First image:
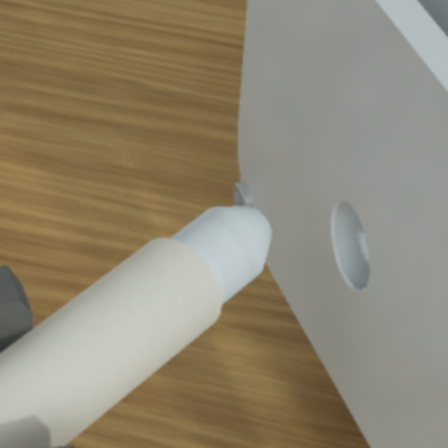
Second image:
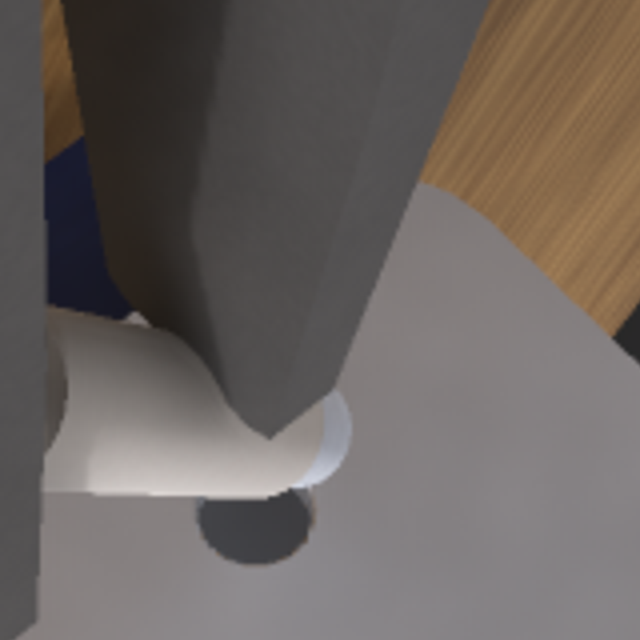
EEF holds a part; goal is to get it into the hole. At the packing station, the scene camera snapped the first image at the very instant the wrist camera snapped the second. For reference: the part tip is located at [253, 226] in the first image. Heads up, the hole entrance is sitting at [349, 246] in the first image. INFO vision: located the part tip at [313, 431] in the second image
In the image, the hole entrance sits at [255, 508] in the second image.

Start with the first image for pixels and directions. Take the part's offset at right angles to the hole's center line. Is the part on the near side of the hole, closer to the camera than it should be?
No
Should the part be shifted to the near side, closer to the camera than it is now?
Yes
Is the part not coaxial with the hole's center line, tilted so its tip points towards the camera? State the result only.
No
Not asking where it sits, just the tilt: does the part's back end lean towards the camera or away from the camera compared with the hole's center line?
Towards
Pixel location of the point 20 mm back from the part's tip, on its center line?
[152, 305]
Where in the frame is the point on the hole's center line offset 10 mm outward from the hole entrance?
[276, 261]
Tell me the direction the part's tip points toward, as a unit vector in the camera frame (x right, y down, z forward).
[0.65, -0.42, 0.63]
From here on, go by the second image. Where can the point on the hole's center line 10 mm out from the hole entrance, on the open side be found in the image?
[257, 465]
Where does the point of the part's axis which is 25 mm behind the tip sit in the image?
[207, 419]
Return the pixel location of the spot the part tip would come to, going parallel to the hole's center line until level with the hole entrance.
[308, 480]
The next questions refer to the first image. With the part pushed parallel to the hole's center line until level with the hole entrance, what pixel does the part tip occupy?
[332, 211]
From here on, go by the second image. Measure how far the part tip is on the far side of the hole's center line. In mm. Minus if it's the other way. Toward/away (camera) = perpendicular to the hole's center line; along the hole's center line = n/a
3.4
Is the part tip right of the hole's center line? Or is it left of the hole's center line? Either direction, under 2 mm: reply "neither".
Right
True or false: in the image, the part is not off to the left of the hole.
True
